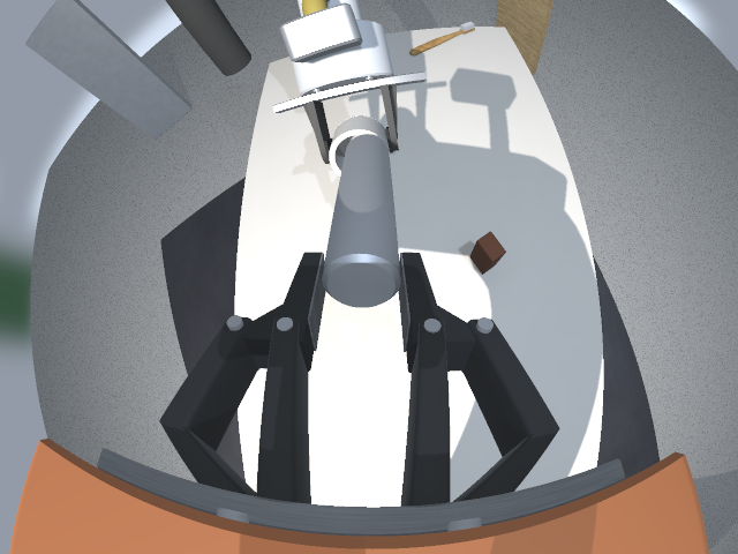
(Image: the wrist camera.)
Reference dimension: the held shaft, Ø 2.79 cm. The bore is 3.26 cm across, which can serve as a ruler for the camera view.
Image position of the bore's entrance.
(359, 157)
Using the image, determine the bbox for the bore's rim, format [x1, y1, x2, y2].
[334, 135, 383, 177]
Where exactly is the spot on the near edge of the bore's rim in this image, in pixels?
(360, 135)
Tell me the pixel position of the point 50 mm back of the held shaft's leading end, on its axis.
(365, 191)
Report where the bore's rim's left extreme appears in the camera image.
(334, 156)
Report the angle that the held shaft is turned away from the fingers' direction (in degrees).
7°
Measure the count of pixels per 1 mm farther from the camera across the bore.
1.3
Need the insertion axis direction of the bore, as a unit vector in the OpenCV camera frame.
[0.01, -0.76, 0.65]
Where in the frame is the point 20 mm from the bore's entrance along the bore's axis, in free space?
(358, 171)
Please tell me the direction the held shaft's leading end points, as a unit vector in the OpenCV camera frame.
[0.01, -0.73, 0.68]
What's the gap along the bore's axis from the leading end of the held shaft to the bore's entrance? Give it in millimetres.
1.7 mm
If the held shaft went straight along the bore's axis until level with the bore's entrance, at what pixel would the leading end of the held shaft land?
(367, 151)
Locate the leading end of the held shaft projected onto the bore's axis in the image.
(359, 158)
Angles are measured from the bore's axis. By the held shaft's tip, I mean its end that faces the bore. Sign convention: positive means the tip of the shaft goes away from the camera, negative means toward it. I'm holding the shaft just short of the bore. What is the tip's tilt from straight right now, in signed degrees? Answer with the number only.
2
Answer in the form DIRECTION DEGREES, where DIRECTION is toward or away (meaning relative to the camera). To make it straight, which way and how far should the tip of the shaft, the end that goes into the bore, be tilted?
toward 2
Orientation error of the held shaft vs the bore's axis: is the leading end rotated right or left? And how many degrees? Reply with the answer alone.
right, 1°
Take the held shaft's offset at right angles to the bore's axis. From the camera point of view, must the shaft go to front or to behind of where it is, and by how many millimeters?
To behind, 4.4 mm
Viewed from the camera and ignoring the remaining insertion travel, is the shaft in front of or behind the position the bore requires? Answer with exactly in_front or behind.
in_front
